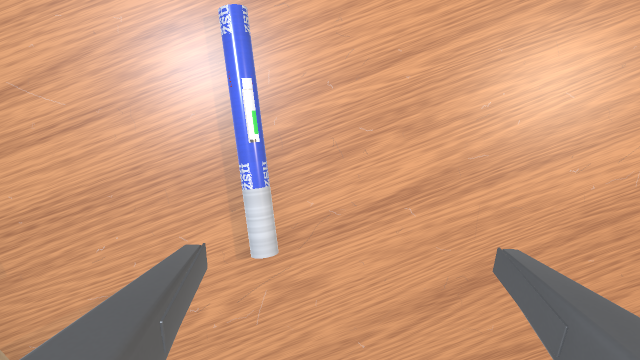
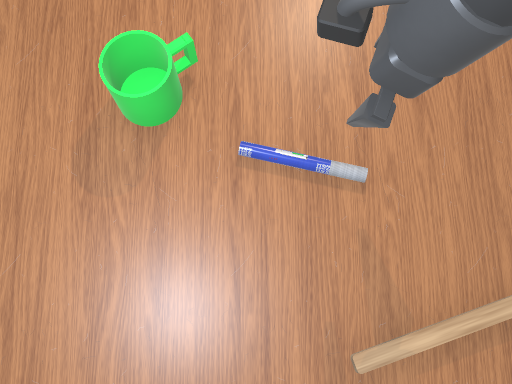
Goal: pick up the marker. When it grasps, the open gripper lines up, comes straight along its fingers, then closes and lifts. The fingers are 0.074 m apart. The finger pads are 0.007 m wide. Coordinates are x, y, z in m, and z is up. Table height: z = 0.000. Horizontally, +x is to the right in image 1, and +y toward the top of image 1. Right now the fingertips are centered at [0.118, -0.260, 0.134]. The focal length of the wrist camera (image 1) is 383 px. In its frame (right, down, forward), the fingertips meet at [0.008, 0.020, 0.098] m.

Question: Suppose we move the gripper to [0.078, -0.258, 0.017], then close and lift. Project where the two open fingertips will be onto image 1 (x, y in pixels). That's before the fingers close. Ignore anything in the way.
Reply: [193, 190] and [326, 193]

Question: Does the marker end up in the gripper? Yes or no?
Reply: No
